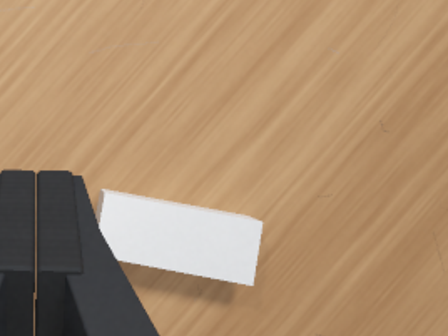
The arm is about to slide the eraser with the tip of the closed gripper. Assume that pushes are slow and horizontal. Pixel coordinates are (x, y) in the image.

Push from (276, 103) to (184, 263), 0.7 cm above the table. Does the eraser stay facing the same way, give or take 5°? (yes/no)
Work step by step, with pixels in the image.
In the image, it goes mostly down.
The center of mass is at (173, 235).
The push's line passes right of the center of mass.
Pushing down, right of the center of mass, turns it clockwise.
Answer: no
